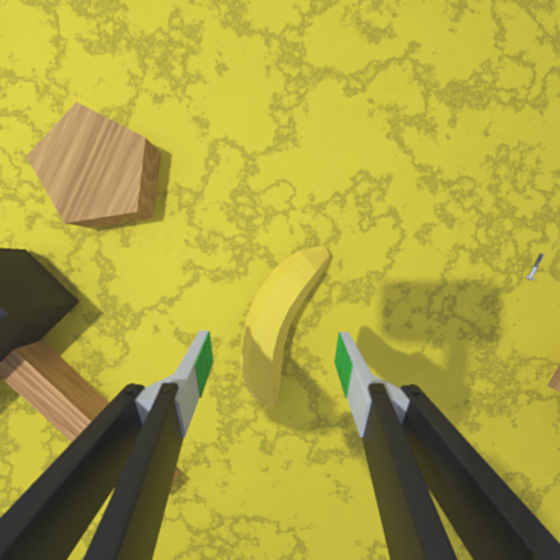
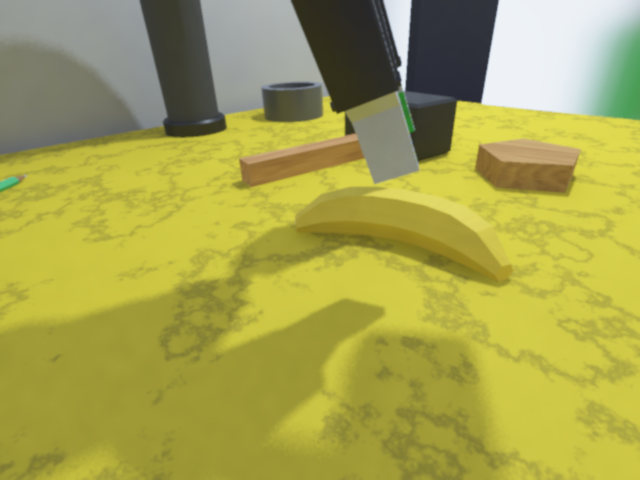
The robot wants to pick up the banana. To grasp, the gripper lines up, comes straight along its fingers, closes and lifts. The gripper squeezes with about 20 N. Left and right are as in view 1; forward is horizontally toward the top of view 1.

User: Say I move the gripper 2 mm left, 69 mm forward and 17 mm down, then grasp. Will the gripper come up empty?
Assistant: Yes

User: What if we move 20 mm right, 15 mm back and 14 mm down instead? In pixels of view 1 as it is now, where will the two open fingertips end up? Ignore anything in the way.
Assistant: [248, 361] and [360, 362]

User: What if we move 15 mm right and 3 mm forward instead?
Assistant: [237, 341] and [361, 341]
